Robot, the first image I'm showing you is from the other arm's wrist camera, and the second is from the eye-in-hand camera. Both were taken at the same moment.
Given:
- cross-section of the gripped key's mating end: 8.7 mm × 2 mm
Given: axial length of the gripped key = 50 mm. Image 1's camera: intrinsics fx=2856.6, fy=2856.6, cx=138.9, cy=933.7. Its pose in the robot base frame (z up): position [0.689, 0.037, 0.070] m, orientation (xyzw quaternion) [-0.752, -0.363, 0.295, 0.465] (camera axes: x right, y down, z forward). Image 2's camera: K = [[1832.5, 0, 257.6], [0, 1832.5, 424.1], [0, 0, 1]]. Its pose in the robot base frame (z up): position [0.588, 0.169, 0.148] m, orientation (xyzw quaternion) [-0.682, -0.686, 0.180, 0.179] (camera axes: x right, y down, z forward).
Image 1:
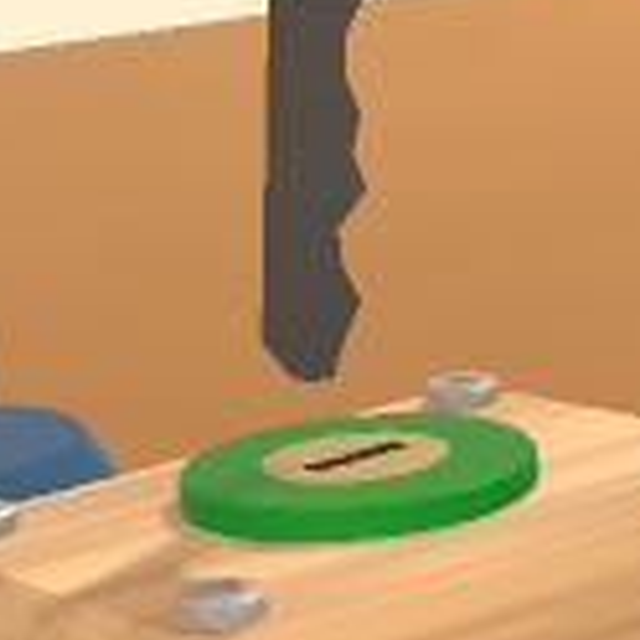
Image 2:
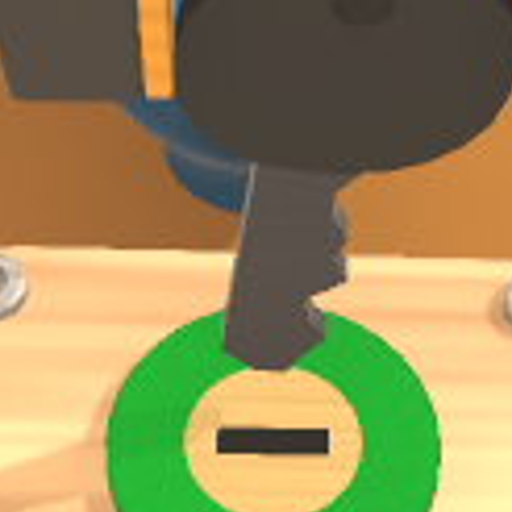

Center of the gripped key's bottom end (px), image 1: [312, 378]
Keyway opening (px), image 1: [355, 457]
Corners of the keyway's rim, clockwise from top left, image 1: [297, 467], [392, 441], [413, 446], [316, 472]
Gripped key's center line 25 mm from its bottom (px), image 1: [321, 44]
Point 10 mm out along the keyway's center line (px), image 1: [345, 329]
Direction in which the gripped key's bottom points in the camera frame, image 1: [-0.01, 0.93, 0.36]
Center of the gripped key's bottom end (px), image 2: [270, 361]
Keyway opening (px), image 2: [273, 441]
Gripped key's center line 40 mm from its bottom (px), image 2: [347, 46]
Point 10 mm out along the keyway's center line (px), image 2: [274, 380]
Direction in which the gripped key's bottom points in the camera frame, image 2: [-0.11, 0.46, 0.88]
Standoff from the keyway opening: 6 mm
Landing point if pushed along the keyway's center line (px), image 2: [270, 396]
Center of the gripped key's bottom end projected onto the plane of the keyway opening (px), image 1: [318, 449]
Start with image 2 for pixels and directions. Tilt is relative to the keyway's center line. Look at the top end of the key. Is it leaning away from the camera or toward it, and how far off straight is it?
Toward the camera, 1.7 degrees
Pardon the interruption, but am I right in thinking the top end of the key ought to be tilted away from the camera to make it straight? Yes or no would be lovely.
Yes
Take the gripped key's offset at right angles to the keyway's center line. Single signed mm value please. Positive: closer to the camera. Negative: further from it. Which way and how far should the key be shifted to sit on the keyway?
4
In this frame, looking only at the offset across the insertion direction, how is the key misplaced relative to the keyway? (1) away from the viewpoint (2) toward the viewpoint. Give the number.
1
